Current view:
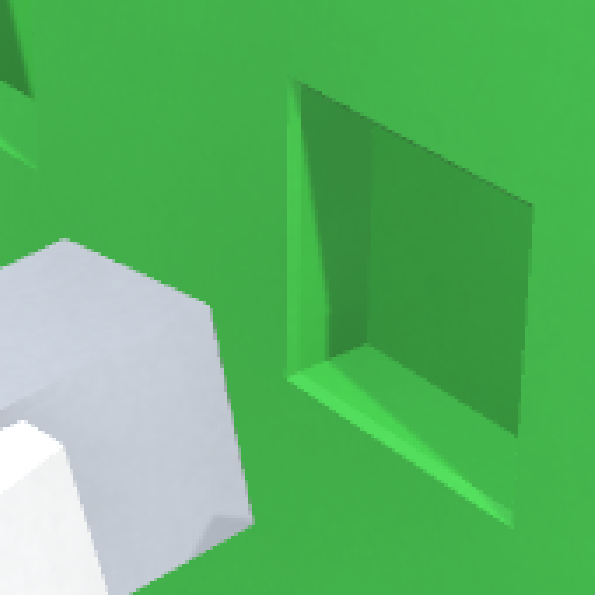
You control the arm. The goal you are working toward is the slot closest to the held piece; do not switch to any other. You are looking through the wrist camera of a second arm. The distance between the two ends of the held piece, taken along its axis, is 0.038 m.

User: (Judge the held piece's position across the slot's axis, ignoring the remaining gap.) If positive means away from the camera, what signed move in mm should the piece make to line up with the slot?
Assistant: -8 mm
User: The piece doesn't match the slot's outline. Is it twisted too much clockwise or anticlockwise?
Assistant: anticlockwise
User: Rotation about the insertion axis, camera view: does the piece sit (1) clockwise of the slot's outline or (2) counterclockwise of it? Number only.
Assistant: 2
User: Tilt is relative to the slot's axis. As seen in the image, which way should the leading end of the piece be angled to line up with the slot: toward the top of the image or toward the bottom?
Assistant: bottom
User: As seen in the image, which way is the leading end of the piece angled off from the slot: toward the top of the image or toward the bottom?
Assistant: top
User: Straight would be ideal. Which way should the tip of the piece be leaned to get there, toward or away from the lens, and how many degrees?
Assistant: Away from the lens, 3°
